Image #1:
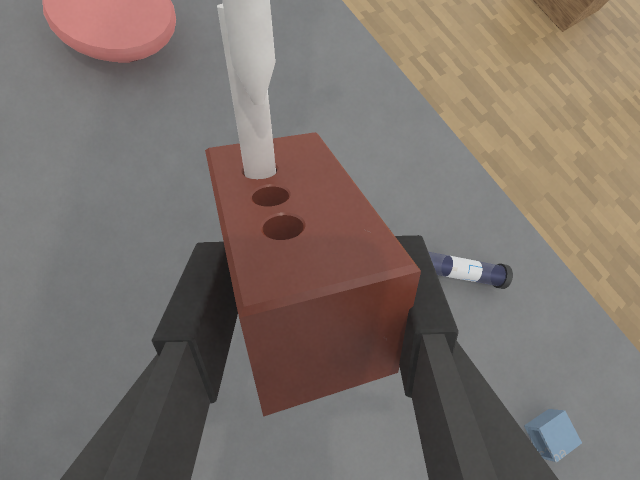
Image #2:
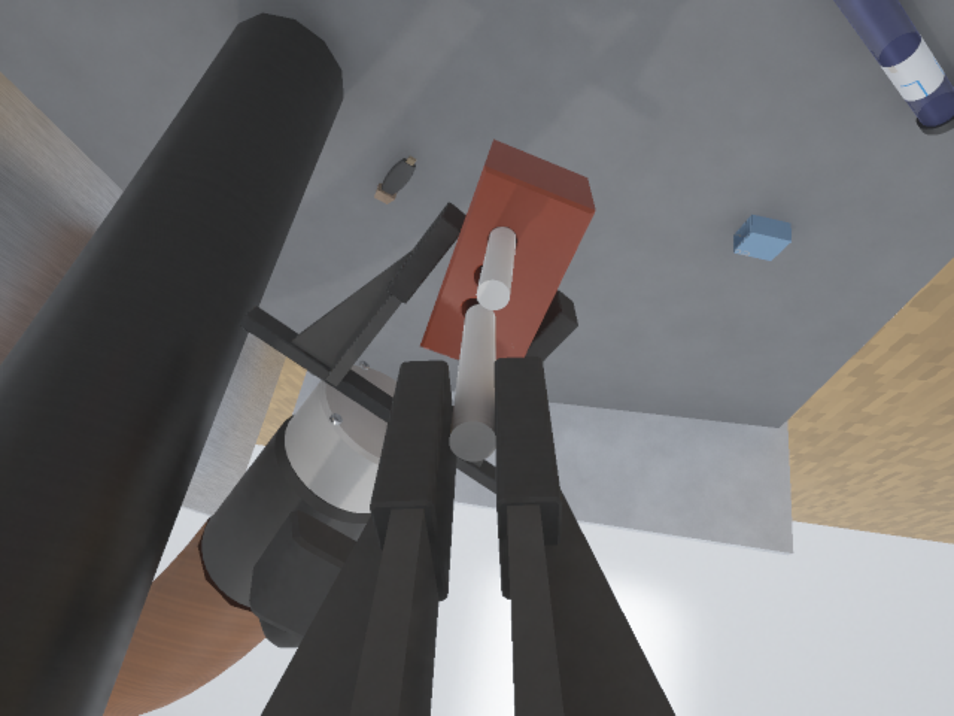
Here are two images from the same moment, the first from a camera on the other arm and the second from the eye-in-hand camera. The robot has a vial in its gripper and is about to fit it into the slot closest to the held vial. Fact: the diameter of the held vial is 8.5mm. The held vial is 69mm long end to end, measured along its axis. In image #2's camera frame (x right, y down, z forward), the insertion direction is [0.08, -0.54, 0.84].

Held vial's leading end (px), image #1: (258, 103)
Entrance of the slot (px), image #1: (270, 194)
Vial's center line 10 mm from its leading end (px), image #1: (252, 49)
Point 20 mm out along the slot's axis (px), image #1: (260, 114)
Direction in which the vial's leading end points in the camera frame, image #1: [0.03, 0.85, 0.53]
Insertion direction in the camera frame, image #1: [0.00, 0.76, 0.65]
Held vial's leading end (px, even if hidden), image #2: (480, 309)
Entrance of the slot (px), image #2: (487, 277)
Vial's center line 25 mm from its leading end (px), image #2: (478, 343)
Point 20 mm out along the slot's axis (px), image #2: (482, 305)
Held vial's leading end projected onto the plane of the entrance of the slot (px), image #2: (487, 277)
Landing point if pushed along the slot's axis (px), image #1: (269, 195)
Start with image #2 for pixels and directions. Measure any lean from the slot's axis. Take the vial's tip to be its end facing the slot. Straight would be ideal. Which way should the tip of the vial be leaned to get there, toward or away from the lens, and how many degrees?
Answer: Toward the lens, 8°
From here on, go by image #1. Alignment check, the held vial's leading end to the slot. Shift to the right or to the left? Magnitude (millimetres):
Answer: 0.2 mm right
